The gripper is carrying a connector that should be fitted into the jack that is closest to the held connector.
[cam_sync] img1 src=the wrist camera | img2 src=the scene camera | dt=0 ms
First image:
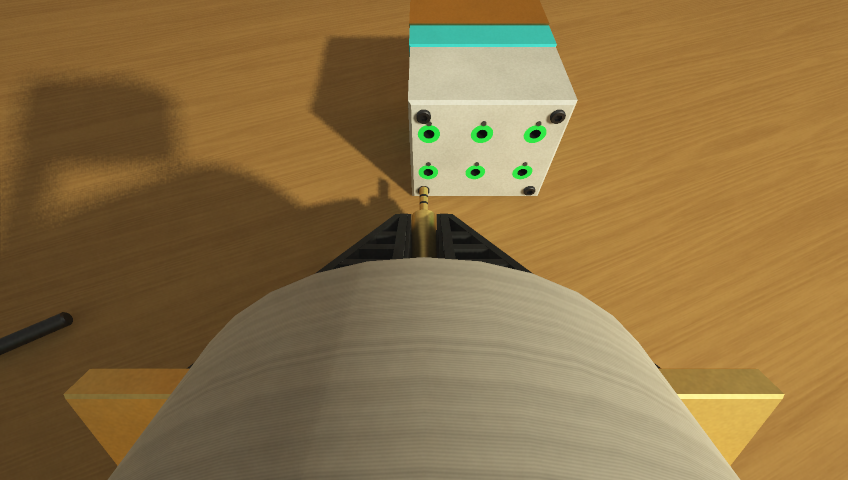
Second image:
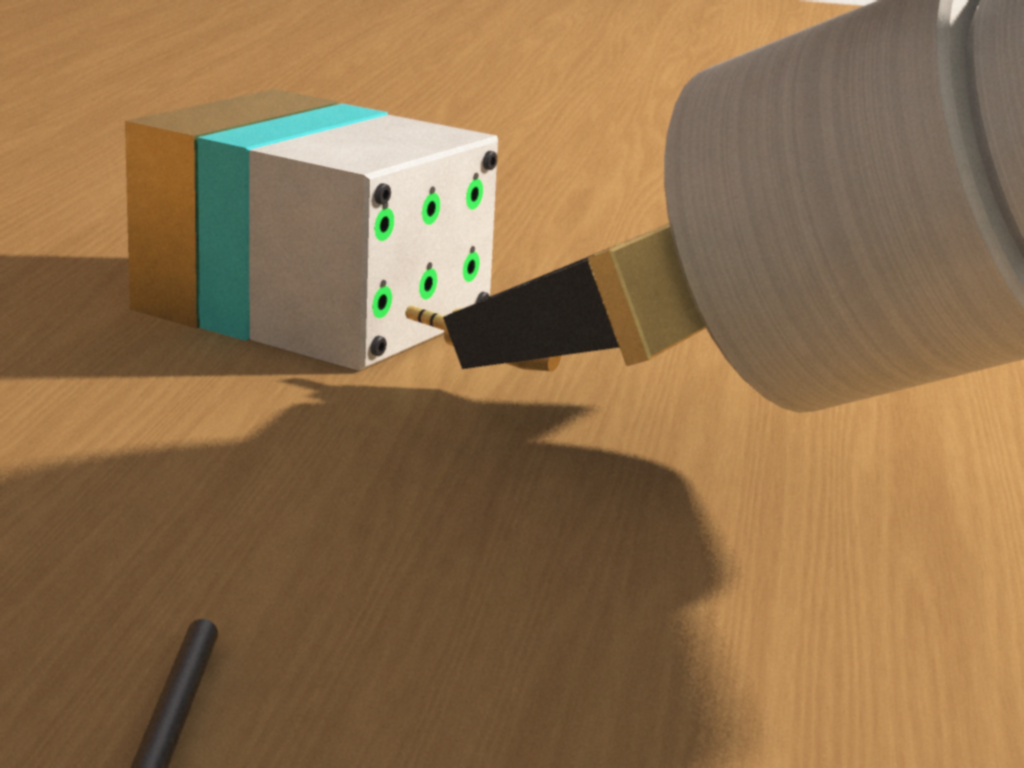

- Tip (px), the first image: (423, 188)
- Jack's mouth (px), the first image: (428, 172)
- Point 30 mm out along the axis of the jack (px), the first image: (428, 229)
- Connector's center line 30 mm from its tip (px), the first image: (424, 252)
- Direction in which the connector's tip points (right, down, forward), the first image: [-0.01, -0.86, 0.50]
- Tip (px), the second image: (407, 311)
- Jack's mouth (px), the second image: (382, 302)
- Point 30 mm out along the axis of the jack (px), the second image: (482, 328)
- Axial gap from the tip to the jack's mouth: 0.009 m
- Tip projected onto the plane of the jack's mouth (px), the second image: (377, 303)
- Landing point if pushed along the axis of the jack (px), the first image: (423, 172)
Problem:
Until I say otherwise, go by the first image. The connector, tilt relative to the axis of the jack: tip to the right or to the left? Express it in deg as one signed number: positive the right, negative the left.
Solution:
0
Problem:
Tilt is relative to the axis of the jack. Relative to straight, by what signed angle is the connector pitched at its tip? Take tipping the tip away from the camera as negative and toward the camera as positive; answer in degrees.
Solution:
+3°
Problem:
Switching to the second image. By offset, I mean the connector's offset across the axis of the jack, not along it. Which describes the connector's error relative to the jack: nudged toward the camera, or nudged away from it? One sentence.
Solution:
It's nudged toward the camera.
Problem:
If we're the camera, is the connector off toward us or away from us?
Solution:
toward us
